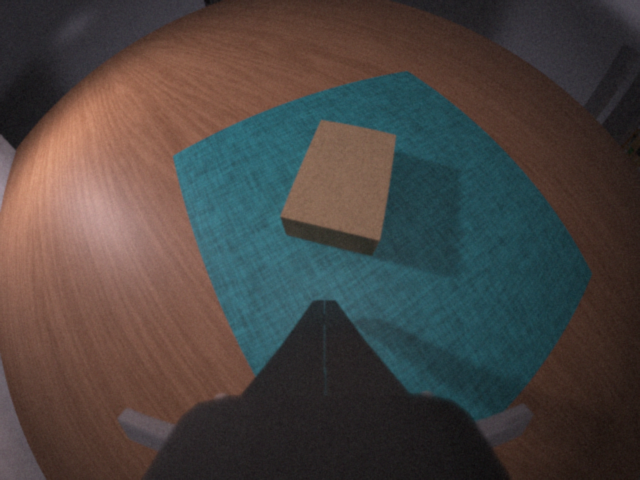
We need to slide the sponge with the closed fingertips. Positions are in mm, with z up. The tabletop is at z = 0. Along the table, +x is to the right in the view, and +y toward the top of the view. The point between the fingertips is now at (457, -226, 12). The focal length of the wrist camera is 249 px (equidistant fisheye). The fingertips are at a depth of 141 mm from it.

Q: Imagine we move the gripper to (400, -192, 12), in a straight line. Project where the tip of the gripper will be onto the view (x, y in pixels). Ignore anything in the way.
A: (236, 249)

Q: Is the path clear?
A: Yes.

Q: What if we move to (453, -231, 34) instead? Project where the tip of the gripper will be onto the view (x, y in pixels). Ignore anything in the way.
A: (314, 305)

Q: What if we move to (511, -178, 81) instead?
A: (445, 157)

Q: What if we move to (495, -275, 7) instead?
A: (389, 383)
